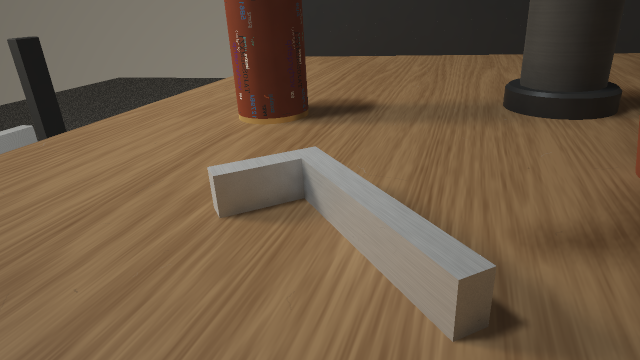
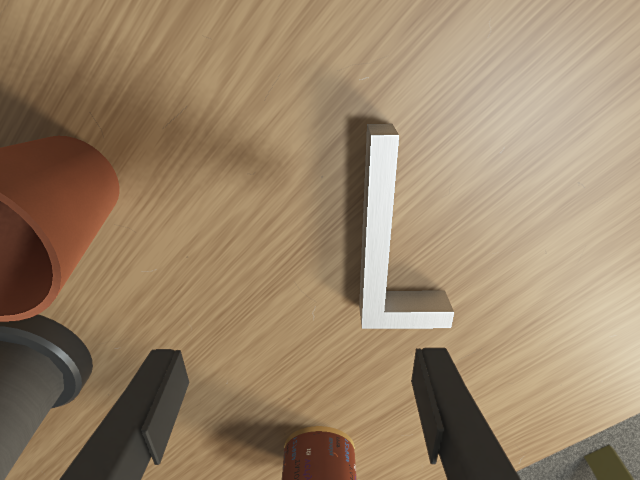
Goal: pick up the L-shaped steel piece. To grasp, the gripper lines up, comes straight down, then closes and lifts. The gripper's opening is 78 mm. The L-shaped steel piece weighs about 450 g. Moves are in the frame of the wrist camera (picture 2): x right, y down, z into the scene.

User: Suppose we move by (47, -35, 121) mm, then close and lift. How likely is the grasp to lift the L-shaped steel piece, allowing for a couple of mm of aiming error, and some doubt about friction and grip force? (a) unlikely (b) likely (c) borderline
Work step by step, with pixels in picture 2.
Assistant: Open fingertips: (321, 253) and (442, 251)
Their height above the table: 7 mm
Way in: clear.
The fingers overlap it by 16 mm from their tips.
Width at the pads: 14 mm
Once gripped, the pads press on it head-on.
Weight: about 450 g
Center of mass: (386, 256), 7 mm horizontally from the middle of where it's gripped
The pads can hold that.
Answer: b
